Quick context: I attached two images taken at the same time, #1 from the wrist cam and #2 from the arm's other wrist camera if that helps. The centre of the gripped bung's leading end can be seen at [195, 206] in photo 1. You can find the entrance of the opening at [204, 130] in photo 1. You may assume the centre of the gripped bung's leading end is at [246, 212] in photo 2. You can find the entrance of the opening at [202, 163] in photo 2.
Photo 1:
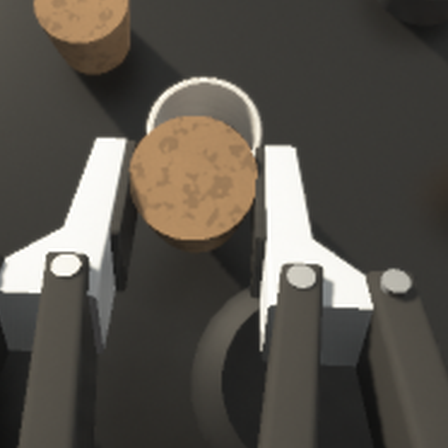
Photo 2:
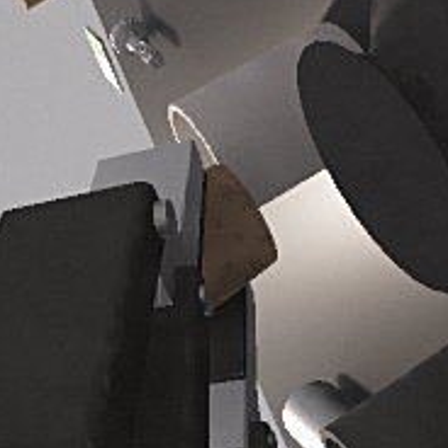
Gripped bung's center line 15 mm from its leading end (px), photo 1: [194, 187]
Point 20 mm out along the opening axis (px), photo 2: [111, 215]
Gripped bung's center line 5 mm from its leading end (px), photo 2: [222, 226]
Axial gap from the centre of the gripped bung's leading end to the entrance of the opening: 0 mm
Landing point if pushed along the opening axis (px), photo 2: [247, 212]
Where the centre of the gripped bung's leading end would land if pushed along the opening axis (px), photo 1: [195, 206]

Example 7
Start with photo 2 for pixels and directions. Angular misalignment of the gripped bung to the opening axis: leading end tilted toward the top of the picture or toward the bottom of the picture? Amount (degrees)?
0°

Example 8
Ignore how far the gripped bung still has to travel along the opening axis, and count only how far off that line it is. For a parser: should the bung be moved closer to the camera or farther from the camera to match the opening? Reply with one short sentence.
It should be moved farther from the camera.

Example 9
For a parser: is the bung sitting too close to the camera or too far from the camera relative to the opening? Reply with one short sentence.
It is too close to the camera.

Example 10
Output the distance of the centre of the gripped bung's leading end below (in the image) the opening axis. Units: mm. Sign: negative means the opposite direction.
12

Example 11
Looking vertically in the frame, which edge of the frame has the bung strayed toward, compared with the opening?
The bottom edge

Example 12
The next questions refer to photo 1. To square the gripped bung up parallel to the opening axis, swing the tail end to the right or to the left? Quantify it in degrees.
0°
